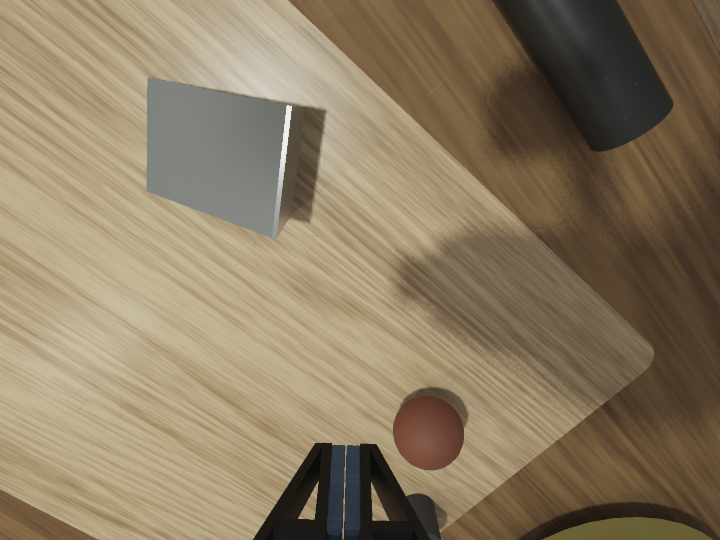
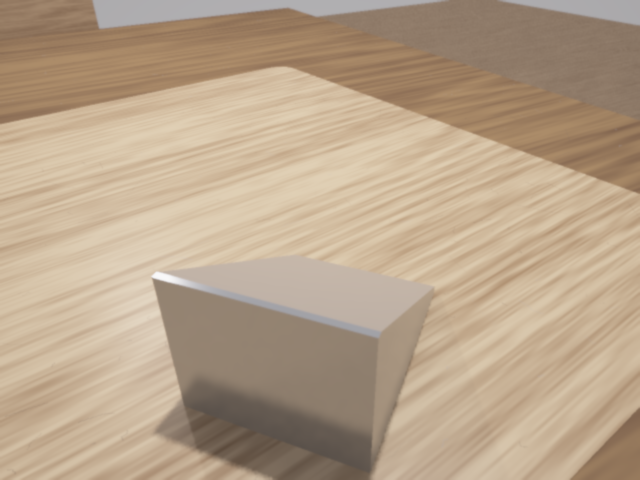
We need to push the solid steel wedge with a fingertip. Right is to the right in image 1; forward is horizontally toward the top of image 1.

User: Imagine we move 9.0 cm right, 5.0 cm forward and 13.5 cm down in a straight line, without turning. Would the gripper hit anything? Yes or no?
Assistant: No
